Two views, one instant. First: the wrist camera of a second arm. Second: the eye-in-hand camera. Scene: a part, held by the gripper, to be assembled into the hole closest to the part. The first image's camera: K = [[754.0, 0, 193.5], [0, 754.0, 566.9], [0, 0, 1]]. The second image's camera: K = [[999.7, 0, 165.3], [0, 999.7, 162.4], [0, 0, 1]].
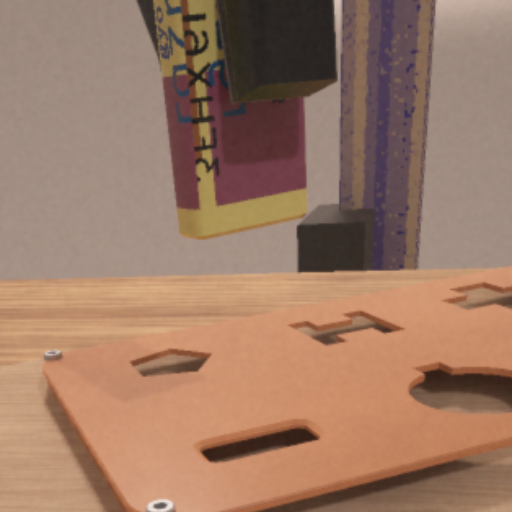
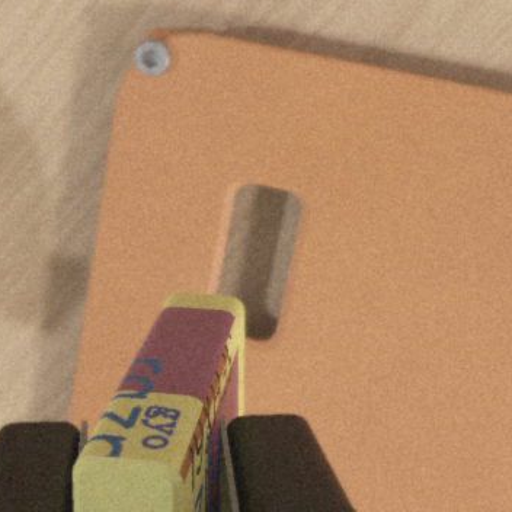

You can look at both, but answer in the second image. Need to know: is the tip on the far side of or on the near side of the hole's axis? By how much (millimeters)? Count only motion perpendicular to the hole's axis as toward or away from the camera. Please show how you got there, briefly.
The second image: tip at [205, 389], hole at [254, 266]
The first image: tip at [244, 226], hole at [259, 439]
Let g be the gap along the axis, d the offset away from the second image's camera, and s the offset to the right in the second image
s ≈ -0.1 mm
In the second image it looks 17.5 mm out along the axis: 0.38 g + 0.93 d = 17.5
In the first image it looks 45.0 mm out along the axis: 0.92 g + 0.09 d + 0.39 s = 45.0
Solving: g = 49.1 mm, d = -1.2 mm
So: 1.2 mm to the near side

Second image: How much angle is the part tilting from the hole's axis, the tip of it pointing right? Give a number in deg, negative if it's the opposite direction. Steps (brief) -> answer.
Tip at [205, 389]
20 mm back along its center line: [175, 470]
If it were straight, that would be at [173, 472]
The difference has a component of 1.4 px right
At about 8.92 px/mm, that's 1.4 / 8.92 = 0.2 mm
Its tail end leans asin(0.2 / 20) = 1° that way, so its tip points left
So: -1

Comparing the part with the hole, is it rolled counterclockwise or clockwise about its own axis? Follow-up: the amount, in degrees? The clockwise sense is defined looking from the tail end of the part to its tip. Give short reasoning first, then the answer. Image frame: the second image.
Across its tip, its midline runs from [174, 387] to [238, 392]
Matched to the hole, that would run from [174, 381] to [237, 397]
So it's rolled about 10° counterclockwise
So: 10° counterclockwise

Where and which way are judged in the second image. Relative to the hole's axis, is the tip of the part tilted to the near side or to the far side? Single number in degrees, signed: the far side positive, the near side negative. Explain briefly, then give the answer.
If it were straight, the part would be seen about 30° from end-on
It's seen about 29° from end-on
Its tail end leans 30 - 29 = 1° to the near side, so its tip points to the far side
So: 1
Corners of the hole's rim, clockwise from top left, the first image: [195, 443], [302, 419], [324, 435], [212, 462]
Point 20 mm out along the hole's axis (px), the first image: [256, 360]
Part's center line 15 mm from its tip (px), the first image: [238, 146]
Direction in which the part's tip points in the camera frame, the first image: [0.11, 0.84, 0.54]
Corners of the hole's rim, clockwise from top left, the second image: [236, 180], [305, 196], [272, 348], [207, 332]
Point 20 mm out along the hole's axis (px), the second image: [237, 310]
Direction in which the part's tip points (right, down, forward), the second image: [0.21, -0.24, 0.95]
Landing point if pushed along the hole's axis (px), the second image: [256, 260]
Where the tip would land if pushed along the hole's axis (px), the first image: [255, 440]

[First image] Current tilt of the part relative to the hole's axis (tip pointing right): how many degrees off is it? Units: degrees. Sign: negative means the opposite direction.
1
